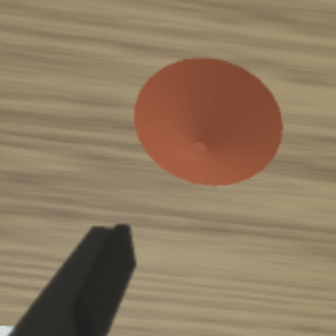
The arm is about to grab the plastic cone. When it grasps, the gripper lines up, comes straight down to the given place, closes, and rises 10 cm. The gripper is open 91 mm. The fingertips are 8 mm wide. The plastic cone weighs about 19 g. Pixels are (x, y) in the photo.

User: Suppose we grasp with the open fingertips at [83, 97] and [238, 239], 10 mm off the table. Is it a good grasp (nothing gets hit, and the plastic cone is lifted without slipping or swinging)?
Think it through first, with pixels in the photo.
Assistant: Way in: clear.
Between the pads: nothing. They close 3 mm short of it.
Answer: No
